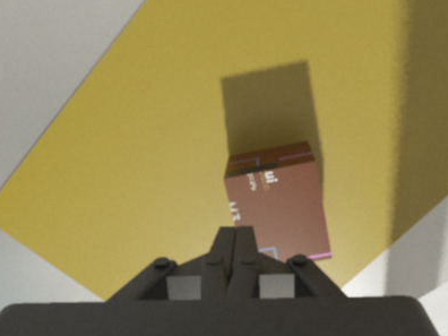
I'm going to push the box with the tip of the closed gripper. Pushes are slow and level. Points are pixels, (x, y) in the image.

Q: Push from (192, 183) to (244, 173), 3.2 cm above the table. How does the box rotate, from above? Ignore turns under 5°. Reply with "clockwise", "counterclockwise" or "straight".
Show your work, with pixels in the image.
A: In the image, it goes mostly right.
The center of mass is at (278, 205).
The push's line passes above the center of mass.
Pushing right, above the center of mass, turns it clockwise.
Answer: clockwise
